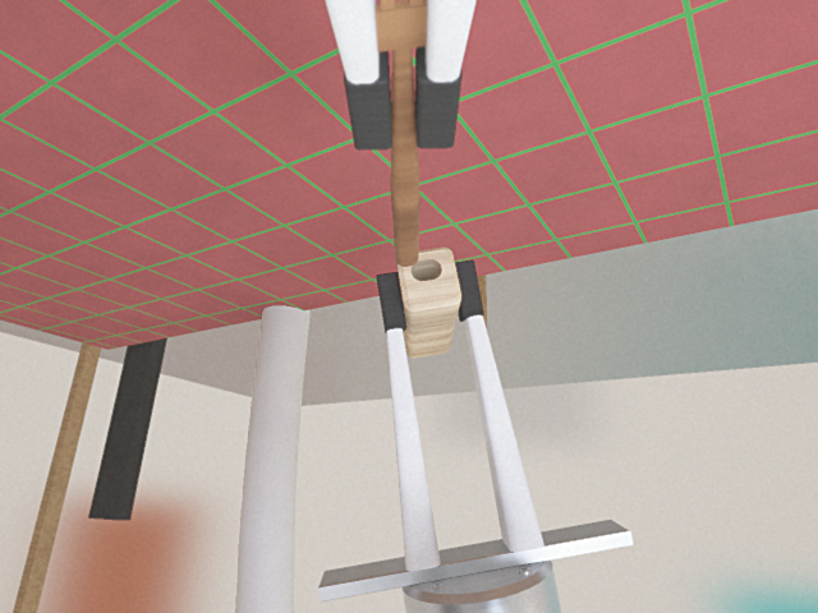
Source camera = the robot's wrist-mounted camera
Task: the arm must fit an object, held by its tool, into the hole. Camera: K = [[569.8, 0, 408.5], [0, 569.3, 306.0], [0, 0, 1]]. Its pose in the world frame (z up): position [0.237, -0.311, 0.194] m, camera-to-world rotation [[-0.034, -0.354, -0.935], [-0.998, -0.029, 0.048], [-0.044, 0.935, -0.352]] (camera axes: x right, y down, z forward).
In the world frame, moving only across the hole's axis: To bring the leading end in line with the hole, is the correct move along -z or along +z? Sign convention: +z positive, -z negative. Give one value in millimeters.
-2.0
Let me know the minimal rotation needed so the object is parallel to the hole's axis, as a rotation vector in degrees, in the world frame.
[0, 0, 0]
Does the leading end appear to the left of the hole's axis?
yes
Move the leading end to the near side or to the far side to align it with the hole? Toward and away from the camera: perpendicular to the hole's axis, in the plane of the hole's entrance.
far side
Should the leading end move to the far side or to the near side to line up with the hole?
far side
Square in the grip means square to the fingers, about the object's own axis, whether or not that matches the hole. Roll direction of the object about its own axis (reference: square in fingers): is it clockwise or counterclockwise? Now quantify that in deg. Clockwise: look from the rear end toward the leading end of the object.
counterclockwise, 7 deg
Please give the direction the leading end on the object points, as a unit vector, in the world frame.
[-1.00, 0.03, -0.03]
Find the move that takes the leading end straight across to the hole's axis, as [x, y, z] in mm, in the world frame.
[-0.2, -7.9, -2.0]
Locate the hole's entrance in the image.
(426, 270)
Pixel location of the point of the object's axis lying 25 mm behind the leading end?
(406, 234)
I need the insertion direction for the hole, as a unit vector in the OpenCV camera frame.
[0.01, 0.33, 0.95]
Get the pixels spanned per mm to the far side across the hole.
2.2
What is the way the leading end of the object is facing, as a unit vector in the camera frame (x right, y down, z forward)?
[0.01, 0.33, 0.95]
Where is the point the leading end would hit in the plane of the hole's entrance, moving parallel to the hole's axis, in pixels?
(407, 273)
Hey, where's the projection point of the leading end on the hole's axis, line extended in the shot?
(427, 259)
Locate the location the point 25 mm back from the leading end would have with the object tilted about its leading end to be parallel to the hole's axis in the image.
(406, 234)
